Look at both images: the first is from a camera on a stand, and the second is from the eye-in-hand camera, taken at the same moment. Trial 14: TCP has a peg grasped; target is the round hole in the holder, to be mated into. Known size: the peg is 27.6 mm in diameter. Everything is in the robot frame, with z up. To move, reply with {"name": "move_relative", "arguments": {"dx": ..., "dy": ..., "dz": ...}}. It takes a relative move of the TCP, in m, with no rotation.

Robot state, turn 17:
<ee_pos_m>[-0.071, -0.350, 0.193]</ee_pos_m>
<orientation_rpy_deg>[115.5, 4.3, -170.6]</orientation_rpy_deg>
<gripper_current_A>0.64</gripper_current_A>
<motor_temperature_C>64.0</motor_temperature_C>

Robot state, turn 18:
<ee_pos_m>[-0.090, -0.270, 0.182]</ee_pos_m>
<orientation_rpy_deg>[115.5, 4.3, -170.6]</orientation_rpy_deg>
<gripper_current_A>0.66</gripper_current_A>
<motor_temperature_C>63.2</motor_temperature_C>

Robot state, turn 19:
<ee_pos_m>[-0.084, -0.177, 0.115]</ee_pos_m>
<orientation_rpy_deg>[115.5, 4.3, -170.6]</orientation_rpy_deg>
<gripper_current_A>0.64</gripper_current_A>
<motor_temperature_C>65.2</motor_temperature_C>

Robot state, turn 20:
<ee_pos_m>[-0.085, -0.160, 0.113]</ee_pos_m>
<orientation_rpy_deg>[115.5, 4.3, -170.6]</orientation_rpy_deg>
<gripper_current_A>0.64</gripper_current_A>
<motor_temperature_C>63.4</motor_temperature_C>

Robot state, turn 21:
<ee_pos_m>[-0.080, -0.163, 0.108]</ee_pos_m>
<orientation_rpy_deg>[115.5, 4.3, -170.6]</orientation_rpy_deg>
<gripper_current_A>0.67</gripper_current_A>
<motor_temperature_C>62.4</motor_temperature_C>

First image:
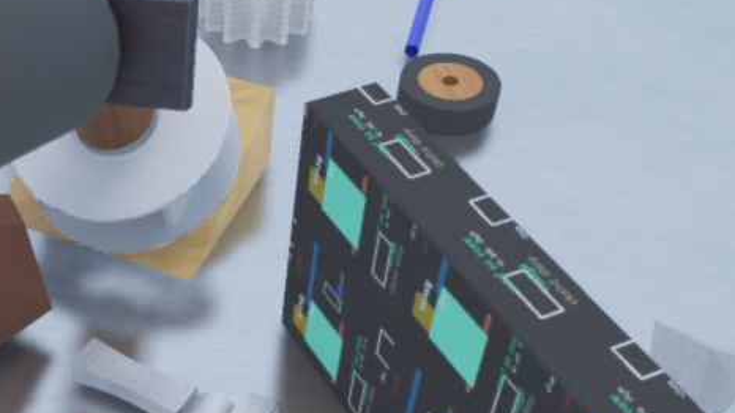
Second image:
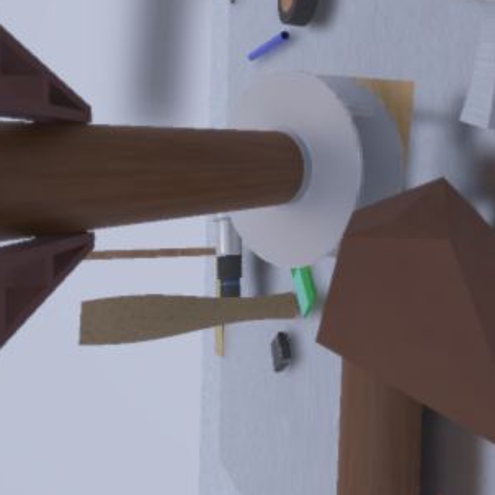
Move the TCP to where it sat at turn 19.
{"name": "move_relative", "arguments": {"dx": -0.004, "dy": -0.014, "dz": 0.007}}
